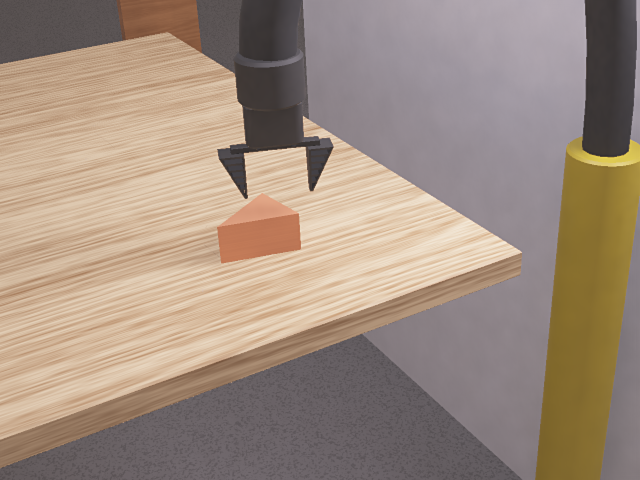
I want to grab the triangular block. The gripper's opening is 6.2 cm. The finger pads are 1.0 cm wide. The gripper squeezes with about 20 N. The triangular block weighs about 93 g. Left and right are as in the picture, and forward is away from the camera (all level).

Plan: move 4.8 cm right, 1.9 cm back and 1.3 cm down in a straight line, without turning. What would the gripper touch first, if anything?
Nothing
